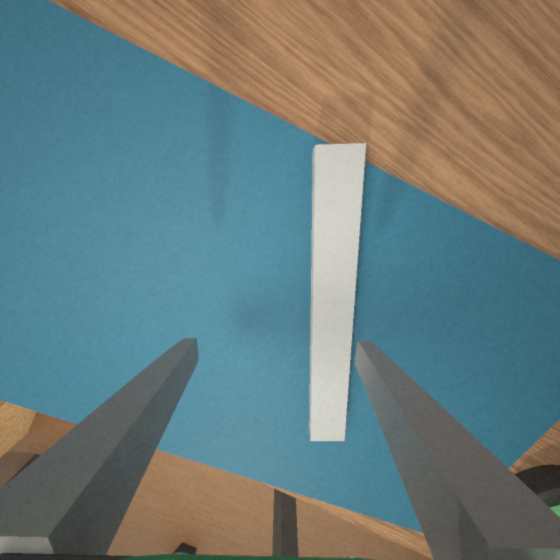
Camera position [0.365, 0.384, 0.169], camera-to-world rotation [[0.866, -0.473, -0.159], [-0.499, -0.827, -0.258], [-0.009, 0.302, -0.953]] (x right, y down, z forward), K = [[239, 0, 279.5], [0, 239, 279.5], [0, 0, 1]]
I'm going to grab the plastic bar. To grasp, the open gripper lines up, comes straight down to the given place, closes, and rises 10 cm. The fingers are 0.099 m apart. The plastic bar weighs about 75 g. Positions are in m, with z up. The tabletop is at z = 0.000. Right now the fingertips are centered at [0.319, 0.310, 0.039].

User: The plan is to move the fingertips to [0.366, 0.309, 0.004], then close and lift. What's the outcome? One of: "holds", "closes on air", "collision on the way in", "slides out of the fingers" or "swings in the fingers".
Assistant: holds
